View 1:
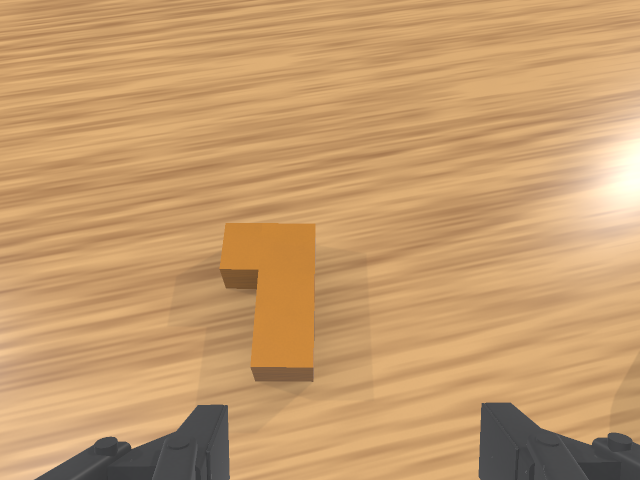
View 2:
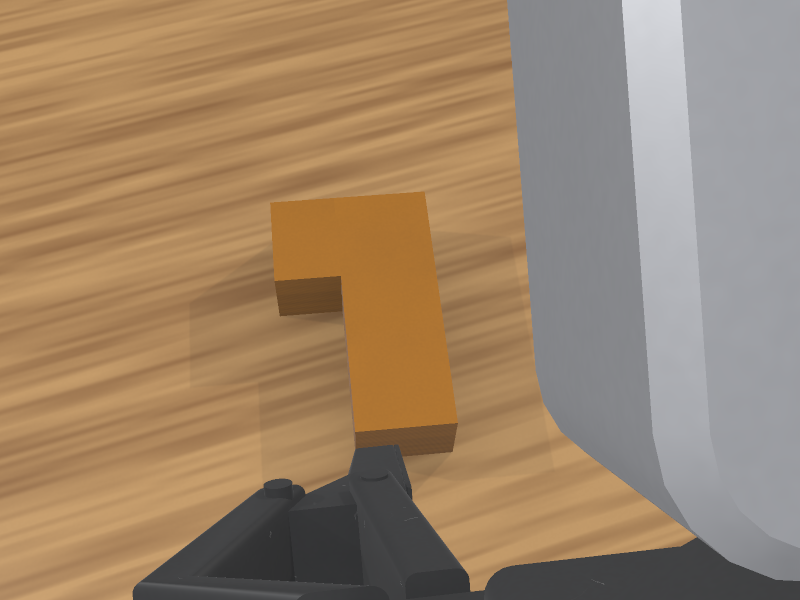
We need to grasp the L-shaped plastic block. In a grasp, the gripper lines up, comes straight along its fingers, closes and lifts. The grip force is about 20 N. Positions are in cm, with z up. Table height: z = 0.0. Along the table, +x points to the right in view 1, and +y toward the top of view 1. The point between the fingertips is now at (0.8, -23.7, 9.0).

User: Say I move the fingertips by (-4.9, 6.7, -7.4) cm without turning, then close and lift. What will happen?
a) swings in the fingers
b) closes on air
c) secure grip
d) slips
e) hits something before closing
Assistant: e
